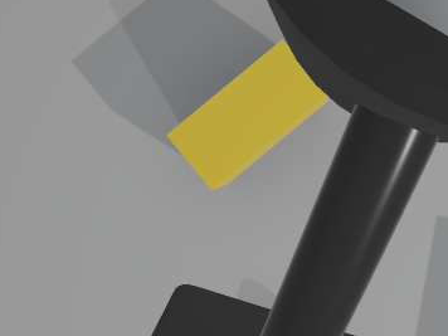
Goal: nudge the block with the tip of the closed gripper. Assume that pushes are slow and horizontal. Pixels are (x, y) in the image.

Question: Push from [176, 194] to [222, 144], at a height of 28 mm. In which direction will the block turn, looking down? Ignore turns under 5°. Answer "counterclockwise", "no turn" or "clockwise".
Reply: no turn
